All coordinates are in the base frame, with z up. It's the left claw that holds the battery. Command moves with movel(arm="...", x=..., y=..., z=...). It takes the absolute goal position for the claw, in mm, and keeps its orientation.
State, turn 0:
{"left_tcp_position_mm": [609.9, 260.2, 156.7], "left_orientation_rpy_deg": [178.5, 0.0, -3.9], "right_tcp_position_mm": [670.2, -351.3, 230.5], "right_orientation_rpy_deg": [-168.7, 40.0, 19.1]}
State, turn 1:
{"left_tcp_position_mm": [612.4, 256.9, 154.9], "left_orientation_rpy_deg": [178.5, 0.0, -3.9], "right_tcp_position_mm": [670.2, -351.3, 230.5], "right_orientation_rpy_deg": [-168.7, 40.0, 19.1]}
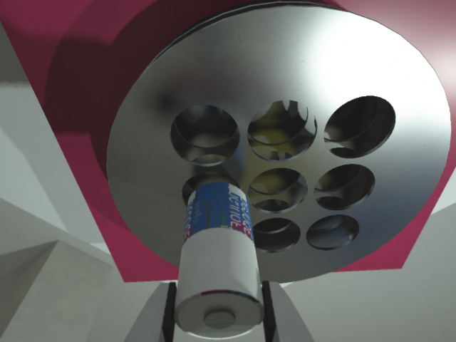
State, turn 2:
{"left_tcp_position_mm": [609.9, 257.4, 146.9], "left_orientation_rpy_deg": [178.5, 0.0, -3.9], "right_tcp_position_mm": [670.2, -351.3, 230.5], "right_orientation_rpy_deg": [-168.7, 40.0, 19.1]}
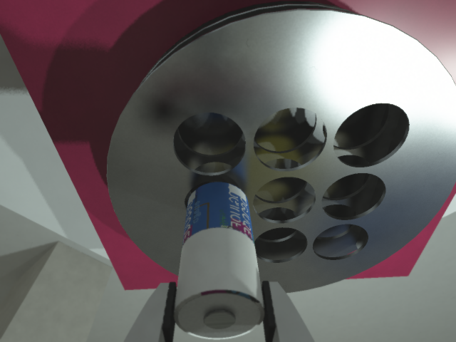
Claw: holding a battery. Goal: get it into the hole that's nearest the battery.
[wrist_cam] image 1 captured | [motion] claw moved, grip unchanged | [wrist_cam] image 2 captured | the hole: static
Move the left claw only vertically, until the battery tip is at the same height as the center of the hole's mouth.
movel(arm="left", x=609.9, y=257.4, z=140.0)

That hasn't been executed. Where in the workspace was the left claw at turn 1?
[612.4, 256.9, 154.9]

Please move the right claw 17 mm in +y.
movel(arm="right", x=670.2, y=-334.3, z=230.5)
